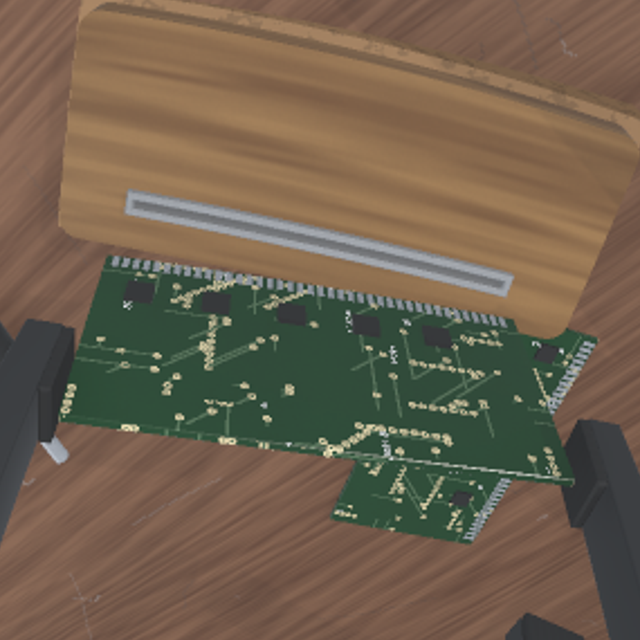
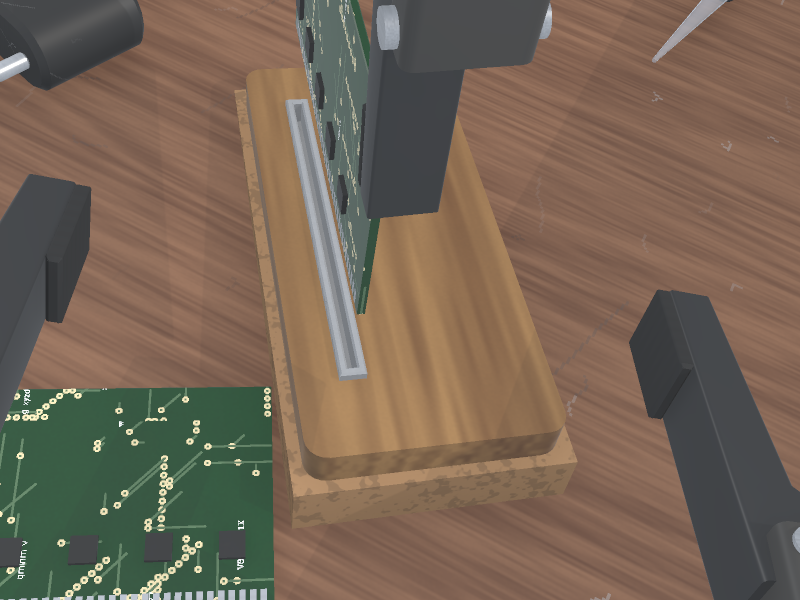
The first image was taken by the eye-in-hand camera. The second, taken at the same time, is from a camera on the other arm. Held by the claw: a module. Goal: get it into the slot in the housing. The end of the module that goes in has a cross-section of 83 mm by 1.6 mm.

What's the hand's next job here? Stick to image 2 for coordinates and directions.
Tilt the module's rear end 5.2° further from the camera, pivoting on its leading end. Then push it straight in.
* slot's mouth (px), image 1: [321, 243]
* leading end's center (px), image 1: [316, 288]
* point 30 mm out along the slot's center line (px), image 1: [314, 315]
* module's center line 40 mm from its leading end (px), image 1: [327, 419]
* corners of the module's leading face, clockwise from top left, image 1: [117, 255], [504, 317], [502, 323], [116, 262]
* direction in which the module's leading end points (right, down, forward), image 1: [-0.06, -0.65, 0.76]
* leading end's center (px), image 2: [326, 153]
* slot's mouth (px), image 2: [321, 219]
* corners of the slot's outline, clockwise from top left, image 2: [294, 106], [302, 106], [356, 359], [346, 360]
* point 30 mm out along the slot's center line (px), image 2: [329, 115]
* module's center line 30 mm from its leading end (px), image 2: [335, 42]
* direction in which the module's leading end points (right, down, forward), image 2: [-0.11, 0.58, 0.81]
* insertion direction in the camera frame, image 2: [-0.10, 0.65, 0.75]
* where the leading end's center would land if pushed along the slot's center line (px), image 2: [321, 219]
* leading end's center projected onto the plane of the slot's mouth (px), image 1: [321, 243]
